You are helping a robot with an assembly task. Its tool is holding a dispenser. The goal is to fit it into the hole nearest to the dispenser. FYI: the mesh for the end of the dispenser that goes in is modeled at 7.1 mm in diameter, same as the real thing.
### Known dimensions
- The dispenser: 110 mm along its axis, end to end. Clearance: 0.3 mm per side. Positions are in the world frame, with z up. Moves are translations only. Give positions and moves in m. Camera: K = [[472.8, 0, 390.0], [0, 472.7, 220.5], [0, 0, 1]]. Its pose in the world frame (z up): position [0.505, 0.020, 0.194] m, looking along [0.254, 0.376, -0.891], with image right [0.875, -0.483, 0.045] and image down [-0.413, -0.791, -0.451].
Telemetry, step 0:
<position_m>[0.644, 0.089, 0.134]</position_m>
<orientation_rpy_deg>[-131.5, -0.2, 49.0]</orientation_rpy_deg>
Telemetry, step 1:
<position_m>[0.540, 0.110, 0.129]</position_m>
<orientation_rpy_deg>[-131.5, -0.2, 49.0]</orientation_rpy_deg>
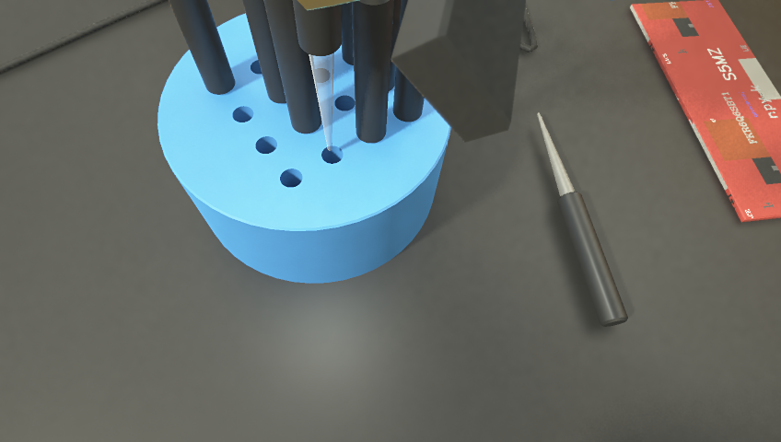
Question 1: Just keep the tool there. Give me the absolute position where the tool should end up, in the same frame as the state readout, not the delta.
[0.540, 0.110, 0.129]

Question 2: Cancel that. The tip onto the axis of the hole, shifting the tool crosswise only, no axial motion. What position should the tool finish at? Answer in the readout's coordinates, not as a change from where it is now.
[0.541, 0.110, 0.129]

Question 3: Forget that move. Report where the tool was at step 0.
[0.644, 0.089, 0.134]
